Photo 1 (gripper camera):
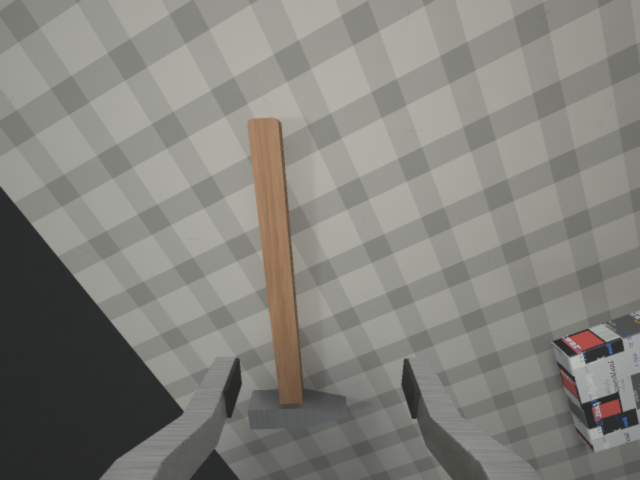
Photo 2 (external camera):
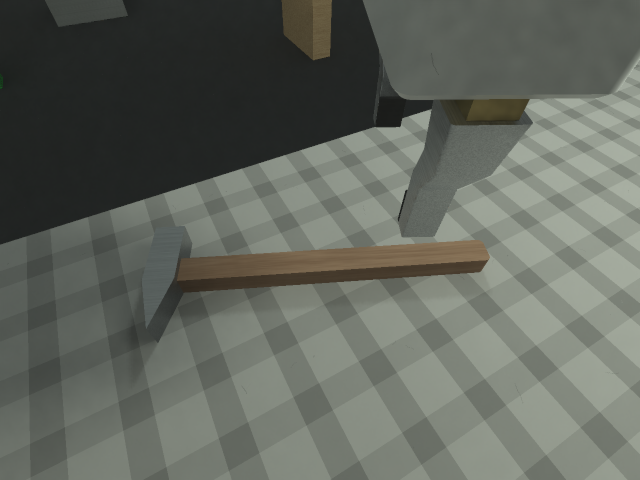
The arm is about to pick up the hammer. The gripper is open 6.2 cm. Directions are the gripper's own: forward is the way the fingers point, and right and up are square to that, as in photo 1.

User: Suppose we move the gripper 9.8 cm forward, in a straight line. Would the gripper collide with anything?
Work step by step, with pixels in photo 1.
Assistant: Path of the gripper's tip: (321, 371) to (321, 267)
Height above the table: 12.9 cm to 3.1 cm
Nothing is in the way.
Answer: No

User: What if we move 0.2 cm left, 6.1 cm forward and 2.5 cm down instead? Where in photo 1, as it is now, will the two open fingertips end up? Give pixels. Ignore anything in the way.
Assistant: (266, 329) and (370, 330)

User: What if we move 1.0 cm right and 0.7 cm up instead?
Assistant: (264, 354) and (429, 355)
